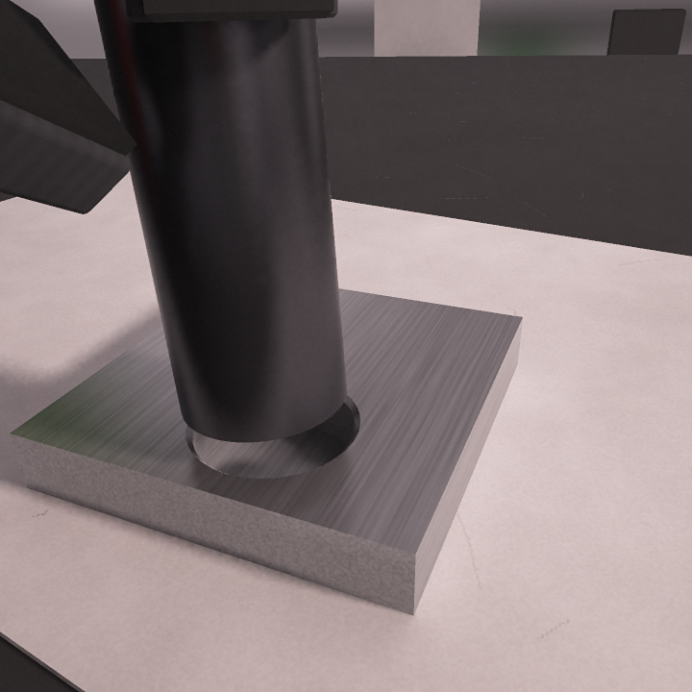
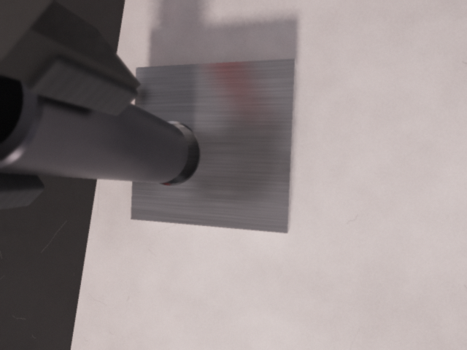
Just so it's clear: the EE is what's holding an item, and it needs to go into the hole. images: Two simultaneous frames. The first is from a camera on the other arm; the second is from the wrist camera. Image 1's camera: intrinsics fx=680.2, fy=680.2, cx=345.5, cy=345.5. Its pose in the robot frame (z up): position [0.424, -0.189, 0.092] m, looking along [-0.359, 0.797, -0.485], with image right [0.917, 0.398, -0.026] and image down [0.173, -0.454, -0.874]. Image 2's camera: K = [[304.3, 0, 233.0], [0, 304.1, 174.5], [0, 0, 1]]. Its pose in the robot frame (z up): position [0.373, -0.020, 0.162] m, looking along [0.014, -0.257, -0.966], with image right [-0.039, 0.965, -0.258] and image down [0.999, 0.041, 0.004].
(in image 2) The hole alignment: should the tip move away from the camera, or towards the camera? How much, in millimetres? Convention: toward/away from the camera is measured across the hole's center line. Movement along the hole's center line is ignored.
towards, 2.3 mm

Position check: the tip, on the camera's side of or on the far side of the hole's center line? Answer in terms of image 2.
far side

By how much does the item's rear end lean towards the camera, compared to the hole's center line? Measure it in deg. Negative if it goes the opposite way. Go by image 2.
1.1

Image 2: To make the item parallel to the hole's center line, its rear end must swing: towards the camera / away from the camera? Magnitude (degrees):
away, 1.1 degrees

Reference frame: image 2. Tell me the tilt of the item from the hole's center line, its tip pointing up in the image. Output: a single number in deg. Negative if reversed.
-3.8

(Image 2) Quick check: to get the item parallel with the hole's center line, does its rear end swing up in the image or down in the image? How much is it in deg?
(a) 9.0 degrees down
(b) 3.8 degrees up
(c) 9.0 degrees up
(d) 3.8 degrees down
d
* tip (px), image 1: [264, 395]
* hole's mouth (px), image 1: [273, 421]
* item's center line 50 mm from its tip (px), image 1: [224, 121]
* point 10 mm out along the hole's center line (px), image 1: [269, 378]
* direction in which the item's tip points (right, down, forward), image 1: [0.07, 0.89, 0.44]
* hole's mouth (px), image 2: [170, 153]
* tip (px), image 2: [159, 152]
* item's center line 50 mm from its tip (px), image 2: [92, 133]
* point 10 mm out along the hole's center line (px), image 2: [161, 152]
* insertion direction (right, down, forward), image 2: [0.26, 0.00, 0.97]
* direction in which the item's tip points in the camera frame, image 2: [0.23, 0.06, 0.97]
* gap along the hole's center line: 7.7 mm
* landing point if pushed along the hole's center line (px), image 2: [166, 153]
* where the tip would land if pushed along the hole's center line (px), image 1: [268, 428]
